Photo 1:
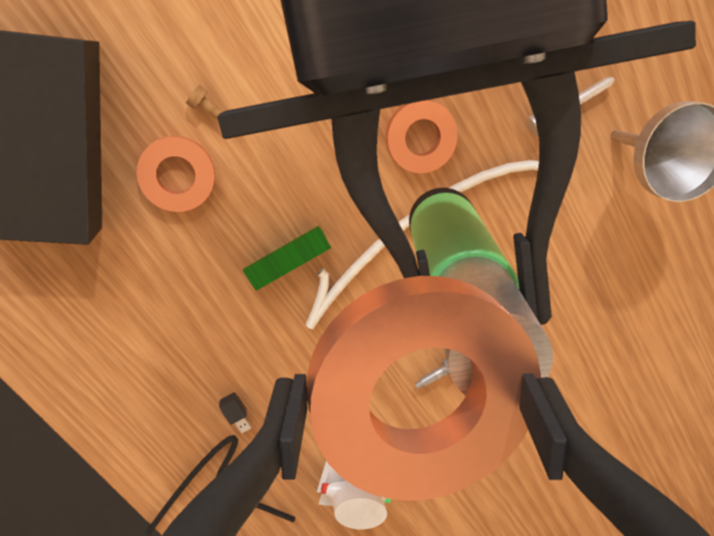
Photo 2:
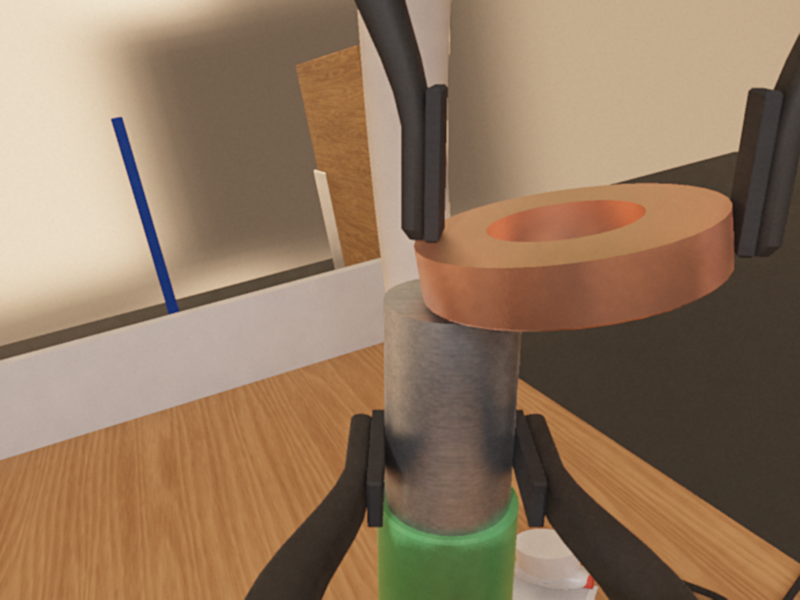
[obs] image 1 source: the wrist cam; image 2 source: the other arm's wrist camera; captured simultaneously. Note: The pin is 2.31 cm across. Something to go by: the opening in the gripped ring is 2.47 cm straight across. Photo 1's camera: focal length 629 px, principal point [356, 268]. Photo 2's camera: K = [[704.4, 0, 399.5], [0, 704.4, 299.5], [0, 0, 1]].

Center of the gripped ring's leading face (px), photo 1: [417, 380]
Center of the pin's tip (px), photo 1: [500, 360]
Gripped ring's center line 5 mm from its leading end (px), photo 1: [423, 391]
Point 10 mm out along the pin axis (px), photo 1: [509, 383]
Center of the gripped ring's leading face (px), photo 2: [569, 274]
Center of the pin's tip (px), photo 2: [452, 298]
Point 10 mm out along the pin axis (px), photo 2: [454, 239]
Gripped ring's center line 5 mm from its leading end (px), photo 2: [566, 244]
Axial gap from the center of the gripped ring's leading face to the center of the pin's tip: 4.5 mm
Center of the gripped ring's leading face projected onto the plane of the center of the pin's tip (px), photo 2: [567, 300]
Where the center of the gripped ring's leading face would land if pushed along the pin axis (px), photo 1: [415, 369]

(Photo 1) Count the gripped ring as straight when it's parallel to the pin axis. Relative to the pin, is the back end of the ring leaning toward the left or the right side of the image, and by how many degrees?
Toward the right side, 10 degrees

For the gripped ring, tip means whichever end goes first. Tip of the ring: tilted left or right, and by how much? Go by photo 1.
Left by 10°

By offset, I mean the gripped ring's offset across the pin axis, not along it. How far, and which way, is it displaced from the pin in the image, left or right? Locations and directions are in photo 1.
18.6 mm left

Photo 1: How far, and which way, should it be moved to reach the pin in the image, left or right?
18.6 mm right

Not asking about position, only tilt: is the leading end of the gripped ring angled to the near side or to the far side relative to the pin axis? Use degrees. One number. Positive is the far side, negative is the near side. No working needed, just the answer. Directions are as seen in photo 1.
-3

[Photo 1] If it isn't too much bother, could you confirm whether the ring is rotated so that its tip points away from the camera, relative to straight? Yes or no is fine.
No
